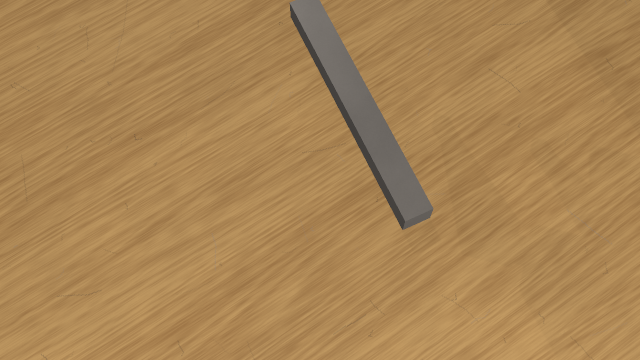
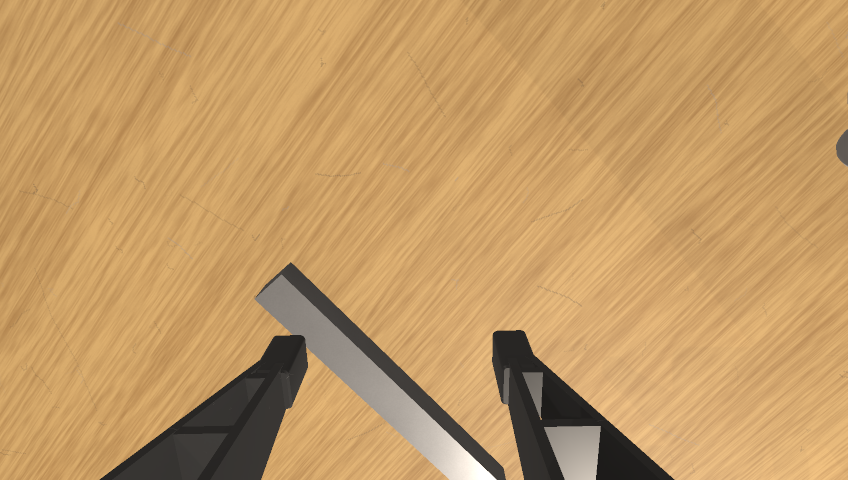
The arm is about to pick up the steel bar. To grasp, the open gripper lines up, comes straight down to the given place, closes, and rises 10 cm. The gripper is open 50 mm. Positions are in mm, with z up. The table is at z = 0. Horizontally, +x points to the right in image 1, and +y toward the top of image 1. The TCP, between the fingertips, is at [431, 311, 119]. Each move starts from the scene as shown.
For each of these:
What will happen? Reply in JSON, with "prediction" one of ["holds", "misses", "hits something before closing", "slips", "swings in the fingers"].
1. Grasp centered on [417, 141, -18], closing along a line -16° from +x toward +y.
{"prediction": "hits something before closing"}
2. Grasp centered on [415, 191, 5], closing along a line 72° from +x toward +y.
{"prediction": "swings in the fingers"}
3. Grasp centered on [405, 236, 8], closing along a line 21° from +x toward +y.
{"prediction": "holds"}
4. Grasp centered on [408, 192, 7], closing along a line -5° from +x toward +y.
{"prediction": "swings in the fingers"}
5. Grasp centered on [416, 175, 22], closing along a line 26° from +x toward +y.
{"prediction": "misses"}
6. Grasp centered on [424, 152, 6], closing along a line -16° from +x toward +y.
{"prediction": "slips"}
